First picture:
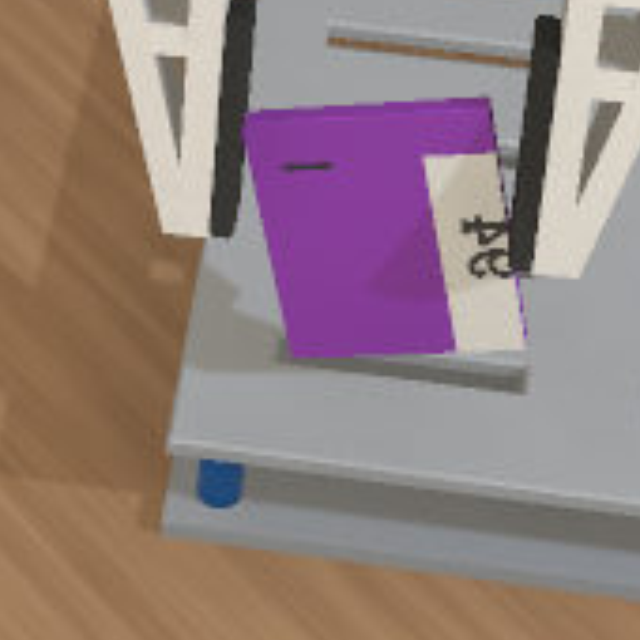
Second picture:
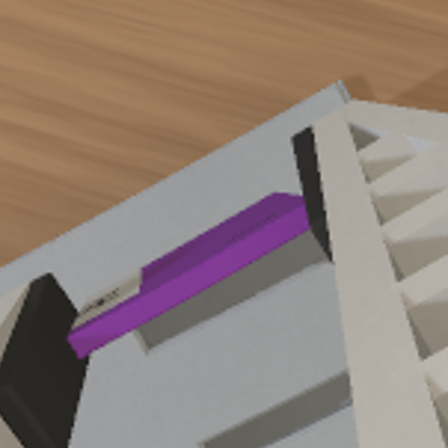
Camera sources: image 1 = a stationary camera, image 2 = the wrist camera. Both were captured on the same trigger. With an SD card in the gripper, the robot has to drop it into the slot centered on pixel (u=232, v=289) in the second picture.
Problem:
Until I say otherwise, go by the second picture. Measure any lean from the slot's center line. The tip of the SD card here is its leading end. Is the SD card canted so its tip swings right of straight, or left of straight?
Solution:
Left

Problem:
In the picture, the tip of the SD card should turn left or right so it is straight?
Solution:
right

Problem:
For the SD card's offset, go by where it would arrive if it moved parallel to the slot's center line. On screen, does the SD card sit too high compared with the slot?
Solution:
Yes

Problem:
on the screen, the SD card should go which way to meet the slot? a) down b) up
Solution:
a

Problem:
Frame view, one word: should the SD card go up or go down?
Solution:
down

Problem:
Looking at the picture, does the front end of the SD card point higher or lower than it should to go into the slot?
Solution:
lower

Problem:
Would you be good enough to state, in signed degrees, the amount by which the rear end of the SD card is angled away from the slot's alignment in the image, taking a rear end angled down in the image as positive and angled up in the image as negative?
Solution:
-6.1°

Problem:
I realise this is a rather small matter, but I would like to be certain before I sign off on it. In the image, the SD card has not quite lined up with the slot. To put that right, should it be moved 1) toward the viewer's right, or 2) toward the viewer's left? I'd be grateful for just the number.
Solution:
1

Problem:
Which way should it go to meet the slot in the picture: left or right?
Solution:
Right
